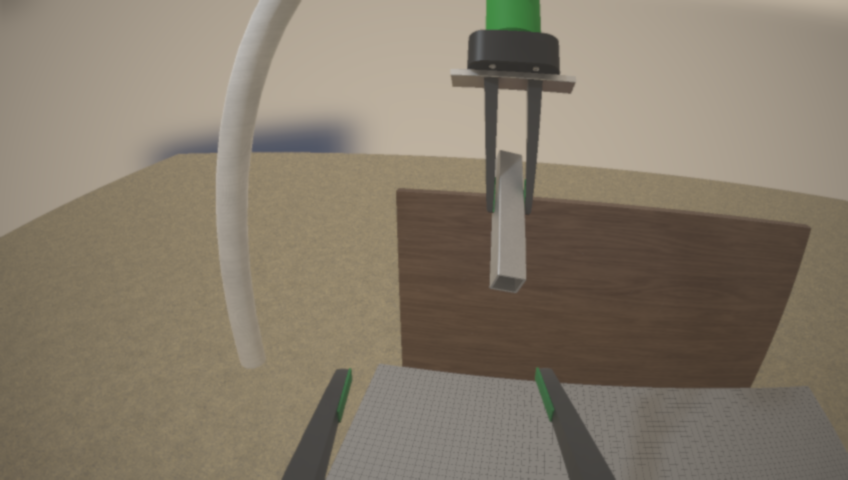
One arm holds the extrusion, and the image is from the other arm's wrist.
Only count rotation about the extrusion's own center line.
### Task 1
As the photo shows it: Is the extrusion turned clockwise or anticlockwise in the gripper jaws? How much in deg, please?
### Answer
clockwise, 14°

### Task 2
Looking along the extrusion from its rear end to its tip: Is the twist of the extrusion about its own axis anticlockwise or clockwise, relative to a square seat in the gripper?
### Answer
anticlockwise
